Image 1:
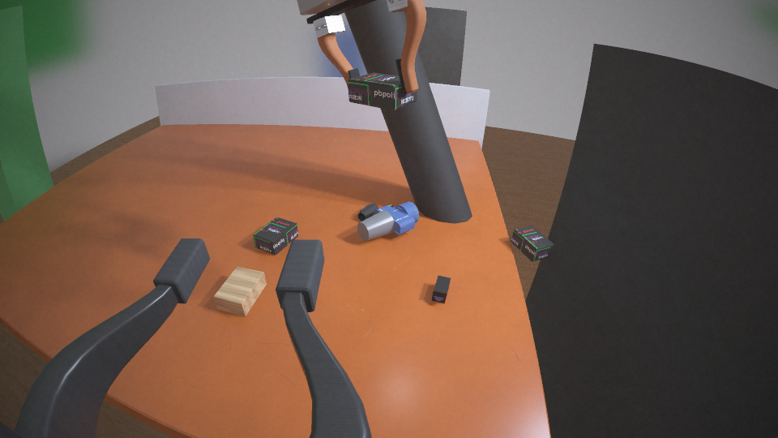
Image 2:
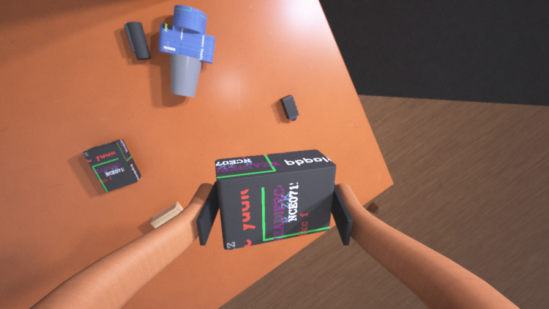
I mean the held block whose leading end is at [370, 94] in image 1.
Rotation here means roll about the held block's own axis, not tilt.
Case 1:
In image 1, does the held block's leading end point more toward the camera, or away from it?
toward

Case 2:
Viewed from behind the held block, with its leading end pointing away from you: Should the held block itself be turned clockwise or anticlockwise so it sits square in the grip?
clockwise

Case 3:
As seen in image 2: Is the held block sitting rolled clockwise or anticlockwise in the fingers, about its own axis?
anticlockwise
